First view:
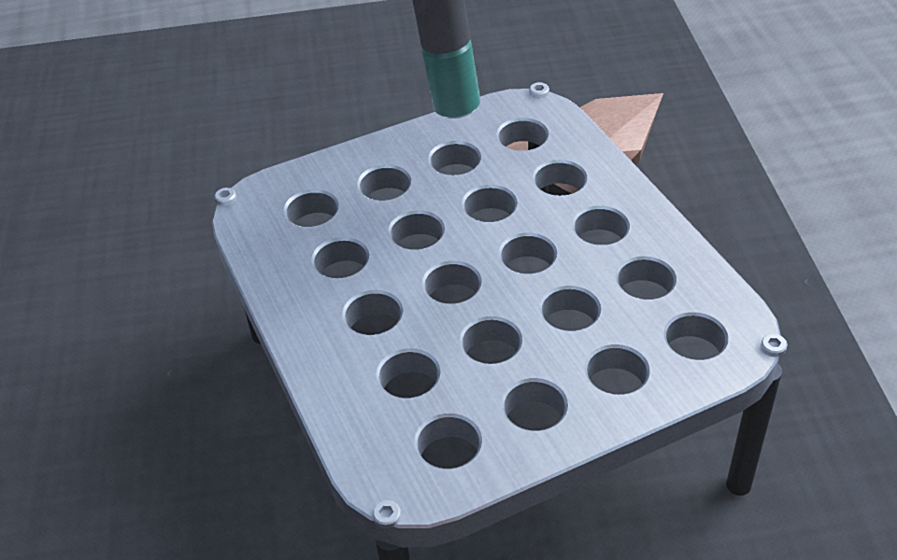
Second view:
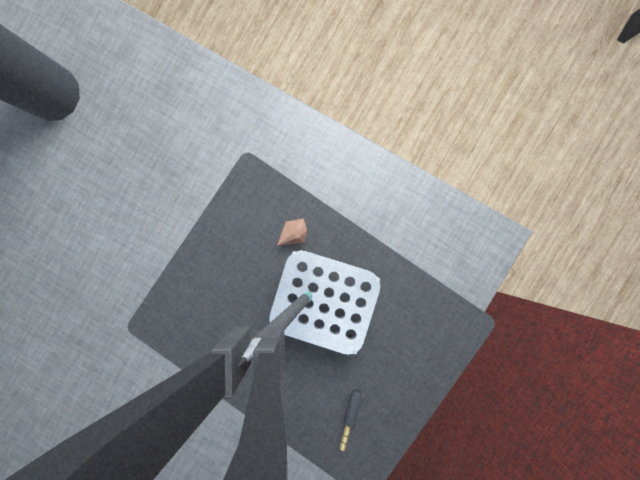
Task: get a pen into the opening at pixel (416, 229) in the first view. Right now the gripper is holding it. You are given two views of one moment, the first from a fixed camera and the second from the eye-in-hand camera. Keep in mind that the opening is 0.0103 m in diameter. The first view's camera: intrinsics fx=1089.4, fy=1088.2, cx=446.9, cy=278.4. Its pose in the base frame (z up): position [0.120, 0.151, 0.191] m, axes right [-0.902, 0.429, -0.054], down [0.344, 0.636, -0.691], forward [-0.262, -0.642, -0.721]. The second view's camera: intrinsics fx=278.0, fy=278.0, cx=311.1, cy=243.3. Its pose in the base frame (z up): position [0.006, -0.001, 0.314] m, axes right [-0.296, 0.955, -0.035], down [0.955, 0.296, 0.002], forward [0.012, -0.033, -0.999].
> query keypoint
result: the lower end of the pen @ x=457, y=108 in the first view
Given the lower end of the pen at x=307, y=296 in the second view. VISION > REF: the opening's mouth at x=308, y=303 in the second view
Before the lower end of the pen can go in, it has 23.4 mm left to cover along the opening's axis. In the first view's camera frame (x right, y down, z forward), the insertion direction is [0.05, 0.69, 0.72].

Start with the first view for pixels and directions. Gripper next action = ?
Swing the pen's tail end 6° right and 6° closer to the camera, pivoting on its leading end. Move the pen 9.7 mm left and 7.1 mm closer to the camera. Then push it straight in.
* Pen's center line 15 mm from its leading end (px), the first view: x=444, y=36
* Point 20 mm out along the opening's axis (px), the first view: x=408, y=151
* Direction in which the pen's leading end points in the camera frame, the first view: [0.16, 0.75, 0.64]
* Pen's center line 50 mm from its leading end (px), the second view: x=294, y=309
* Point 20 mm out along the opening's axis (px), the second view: x=307, y=308
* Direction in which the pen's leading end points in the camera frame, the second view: [0.18, -0.01, 0.98]
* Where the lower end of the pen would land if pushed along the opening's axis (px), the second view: x=308, y=291
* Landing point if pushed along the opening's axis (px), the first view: x=463, y=201
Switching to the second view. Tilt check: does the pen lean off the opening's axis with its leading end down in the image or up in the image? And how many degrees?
0°
